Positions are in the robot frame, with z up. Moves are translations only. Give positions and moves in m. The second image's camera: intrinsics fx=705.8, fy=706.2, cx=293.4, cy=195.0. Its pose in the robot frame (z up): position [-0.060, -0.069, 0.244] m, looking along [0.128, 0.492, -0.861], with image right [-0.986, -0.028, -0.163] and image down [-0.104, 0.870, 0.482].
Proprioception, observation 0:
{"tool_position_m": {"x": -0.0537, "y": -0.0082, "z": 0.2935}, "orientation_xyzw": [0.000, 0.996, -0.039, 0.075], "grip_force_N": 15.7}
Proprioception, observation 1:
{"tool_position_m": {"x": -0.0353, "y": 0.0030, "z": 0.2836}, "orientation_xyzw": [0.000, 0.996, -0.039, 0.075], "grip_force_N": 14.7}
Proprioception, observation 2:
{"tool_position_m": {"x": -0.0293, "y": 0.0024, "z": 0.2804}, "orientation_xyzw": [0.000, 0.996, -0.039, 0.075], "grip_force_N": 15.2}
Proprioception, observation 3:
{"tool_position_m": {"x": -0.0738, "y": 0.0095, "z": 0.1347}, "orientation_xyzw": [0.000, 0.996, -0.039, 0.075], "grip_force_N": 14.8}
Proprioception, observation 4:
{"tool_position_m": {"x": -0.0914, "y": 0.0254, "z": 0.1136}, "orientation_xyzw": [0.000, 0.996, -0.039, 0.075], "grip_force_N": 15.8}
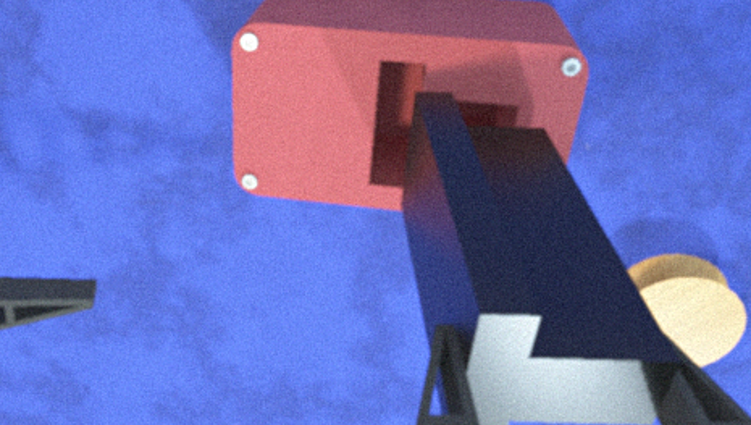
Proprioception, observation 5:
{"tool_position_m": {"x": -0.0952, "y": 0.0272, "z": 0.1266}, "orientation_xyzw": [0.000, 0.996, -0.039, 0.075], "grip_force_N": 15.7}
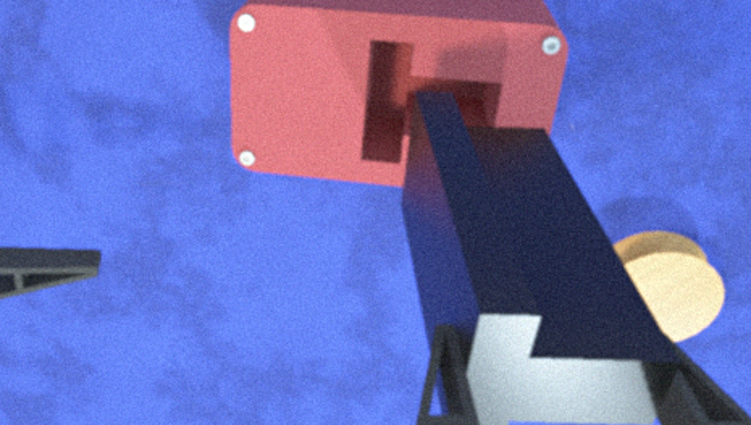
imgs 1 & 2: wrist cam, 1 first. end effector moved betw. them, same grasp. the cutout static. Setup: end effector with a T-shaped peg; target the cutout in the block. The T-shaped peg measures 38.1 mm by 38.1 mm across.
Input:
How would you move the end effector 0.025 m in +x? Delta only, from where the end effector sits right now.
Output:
{"x": 0.0250, "y": 0.0000, "z": 0.0000}

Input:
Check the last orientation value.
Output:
[0.000, 0.996, -0.039, 0.075]
